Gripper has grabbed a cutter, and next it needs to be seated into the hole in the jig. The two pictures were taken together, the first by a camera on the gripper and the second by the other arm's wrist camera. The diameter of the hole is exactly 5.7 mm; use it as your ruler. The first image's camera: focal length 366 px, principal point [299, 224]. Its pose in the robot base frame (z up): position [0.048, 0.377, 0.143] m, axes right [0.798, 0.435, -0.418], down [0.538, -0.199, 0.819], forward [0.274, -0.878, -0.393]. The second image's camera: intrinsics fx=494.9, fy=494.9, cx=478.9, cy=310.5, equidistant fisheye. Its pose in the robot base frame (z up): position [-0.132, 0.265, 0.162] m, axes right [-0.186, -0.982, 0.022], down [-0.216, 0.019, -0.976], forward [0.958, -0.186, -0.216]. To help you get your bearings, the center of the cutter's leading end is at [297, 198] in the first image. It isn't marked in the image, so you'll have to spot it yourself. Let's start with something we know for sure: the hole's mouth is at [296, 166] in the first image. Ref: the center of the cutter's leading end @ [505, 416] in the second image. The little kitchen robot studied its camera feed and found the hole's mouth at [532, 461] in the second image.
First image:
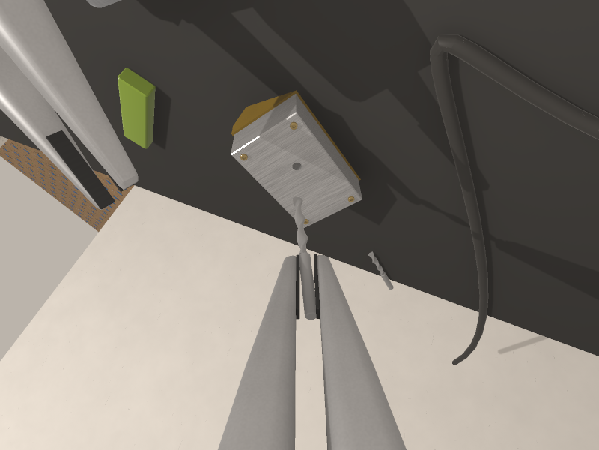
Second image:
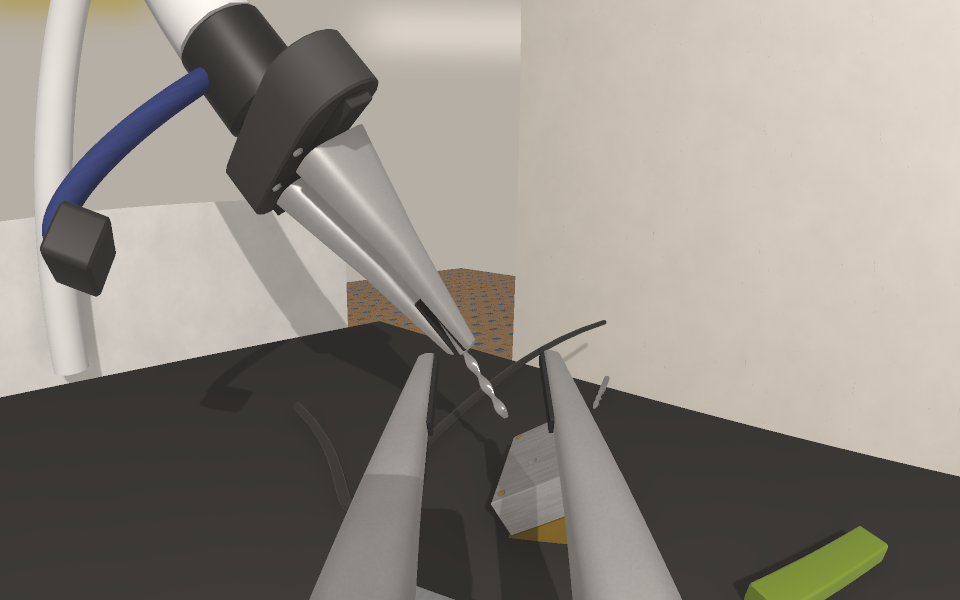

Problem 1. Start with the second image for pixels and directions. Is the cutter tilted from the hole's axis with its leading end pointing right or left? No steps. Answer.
right
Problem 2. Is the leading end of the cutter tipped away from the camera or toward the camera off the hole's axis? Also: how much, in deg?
toward, 3°
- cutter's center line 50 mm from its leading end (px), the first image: [306, 273]
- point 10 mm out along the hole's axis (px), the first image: [297, 176]
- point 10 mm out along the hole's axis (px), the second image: [523, 446]
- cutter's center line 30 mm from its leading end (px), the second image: [474, 368]
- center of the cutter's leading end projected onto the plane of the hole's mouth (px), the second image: [532, 461]
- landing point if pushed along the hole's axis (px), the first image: [296, 166]
